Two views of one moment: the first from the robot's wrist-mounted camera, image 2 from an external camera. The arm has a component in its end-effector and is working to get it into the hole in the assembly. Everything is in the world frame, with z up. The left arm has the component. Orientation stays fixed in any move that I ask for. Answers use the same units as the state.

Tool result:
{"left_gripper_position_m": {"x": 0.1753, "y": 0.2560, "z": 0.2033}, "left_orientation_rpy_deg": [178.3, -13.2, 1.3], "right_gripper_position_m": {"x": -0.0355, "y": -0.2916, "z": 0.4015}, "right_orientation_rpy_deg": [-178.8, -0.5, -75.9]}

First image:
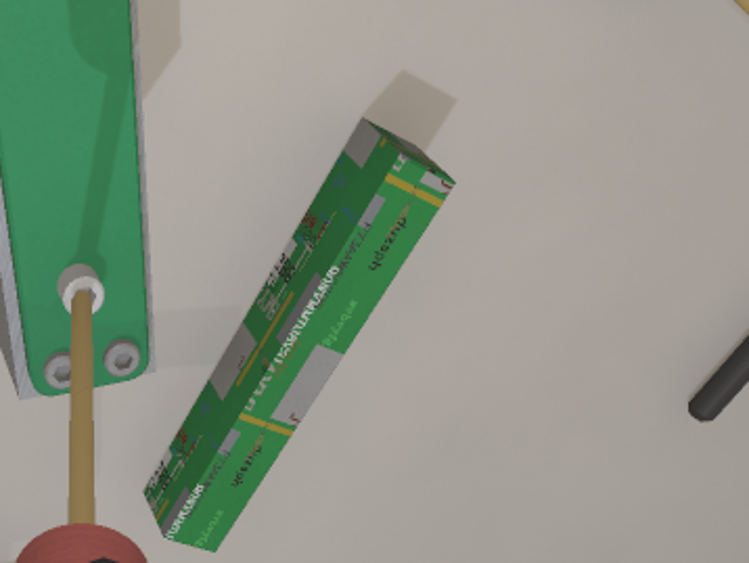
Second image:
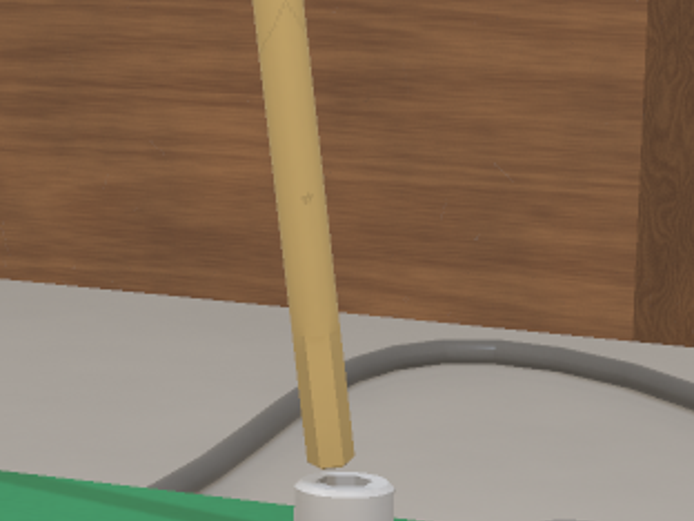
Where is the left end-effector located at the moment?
{"x": 0.1753, "y": 0.2560, "z": 0.2033}
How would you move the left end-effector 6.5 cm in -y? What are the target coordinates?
{"x": 0.1753, "y": 0.1910, "z": 0.2033}
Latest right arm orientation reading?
[-178.8, -0.5, -75.9]
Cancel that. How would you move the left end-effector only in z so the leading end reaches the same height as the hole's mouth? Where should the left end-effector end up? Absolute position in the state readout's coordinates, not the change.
{"x": 0.1753, "y": 0.2560, "z": 0.2018}
